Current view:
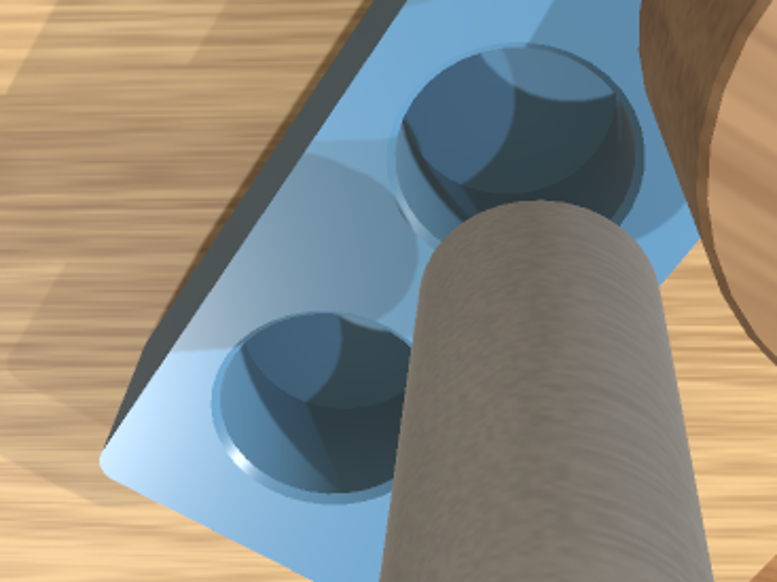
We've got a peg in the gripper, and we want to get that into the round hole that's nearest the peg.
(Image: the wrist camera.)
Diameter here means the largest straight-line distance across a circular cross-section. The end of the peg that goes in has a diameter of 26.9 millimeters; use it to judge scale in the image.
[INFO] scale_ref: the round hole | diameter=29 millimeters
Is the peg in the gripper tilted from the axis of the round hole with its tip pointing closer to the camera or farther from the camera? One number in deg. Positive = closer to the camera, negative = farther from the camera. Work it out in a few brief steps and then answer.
Tip at [538, 296]
30 mm back along its center line: [542, 481]
If it were straight, that would be at [560, 476]
The difference has a component of 3.7 px farther from the camera
At about 8.88 px/mm, that's 3.7 / 8.88 = 0.4 mm
Its back end leans asin(0.4 / 30) = 1° that way, so its tip points closer to the camera
So: +1

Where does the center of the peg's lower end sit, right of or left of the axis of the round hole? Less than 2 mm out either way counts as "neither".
neither

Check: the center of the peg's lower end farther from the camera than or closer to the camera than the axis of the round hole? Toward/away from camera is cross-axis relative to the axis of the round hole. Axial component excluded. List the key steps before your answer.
Tip at [538, 296], round hole at [515, 163]
Gap along the axis ≈ 13.5 mm
Pushed straight in, it lands at [531, 236]
Its miss has a component of 75.0 px farther from the camera
Scale that way ≈ 7.29 px/mm
Offset = 75.0 / 7.29 = 10.3 mm
So: Farther

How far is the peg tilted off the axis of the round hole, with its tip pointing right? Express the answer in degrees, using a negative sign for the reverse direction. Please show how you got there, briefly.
Tip at [538, 296]
30 mm back along its center line: [542, 481]
If it were straight, that would be at [560, 476]
The difference has a component of 18.5 px left
At about 11.08 px/mm, that's 18.5 / 11.08 = 1.7 mm
Its back end leans asin(1.7 / 30) = 3° that way, so its tip points right
So: +3

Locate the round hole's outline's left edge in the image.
[396, 176]

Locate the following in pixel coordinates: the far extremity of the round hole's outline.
[527, 266]

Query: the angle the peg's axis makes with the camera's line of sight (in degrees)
33 deg

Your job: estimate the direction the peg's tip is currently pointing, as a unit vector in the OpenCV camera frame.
[0.08, -0.39, 0.92]

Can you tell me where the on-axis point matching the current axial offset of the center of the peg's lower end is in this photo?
[521, 217]
